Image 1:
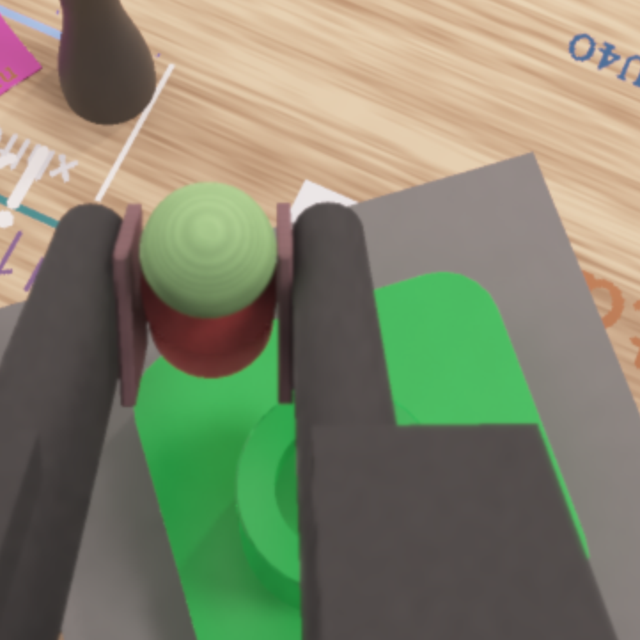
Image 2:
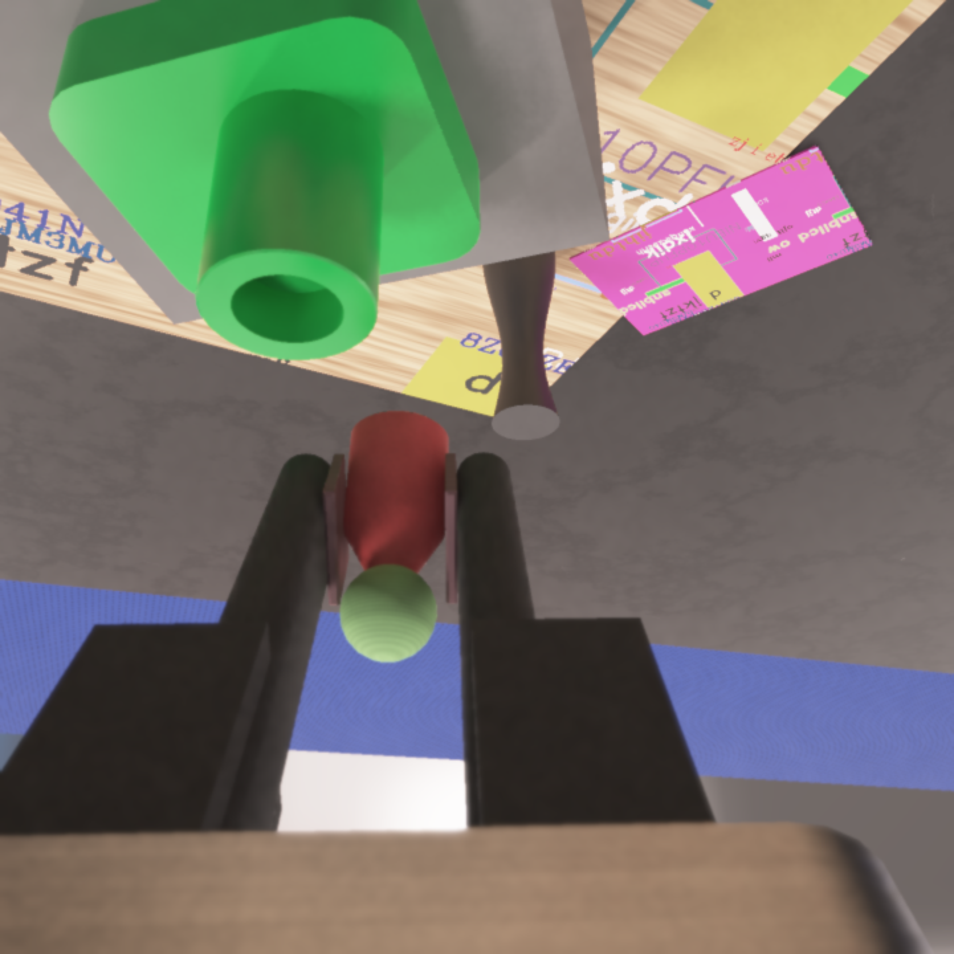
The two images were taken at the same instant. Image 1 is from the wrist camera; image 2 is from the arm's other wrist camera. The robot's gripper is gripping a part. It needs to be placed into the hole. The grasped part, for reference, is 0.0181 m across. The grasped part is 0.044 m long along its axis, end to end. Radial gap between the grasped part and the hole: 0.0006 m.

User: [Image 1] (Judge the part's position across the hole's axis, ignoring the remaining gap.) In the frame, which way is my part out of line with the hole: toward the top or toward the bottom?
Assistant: top
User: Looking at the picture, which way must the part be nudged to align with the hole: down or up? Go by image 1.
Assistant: Down
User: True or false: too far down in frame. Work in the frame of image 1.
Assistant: False
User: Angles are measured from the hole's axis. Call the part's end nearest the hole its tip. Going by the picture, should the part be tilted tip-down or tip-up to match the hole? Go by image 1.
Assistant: tip-down
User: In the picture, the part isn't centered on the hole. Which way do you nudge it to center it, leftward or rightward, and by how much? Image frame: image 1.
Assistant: Rightward, 19.0 mm
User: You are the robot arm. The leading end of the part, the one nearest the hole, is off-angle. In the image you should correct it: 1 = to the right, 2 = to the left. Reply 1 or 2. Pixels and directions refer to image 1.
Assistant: 1
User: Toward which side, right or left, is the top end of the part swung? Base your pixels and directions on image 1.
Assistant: right
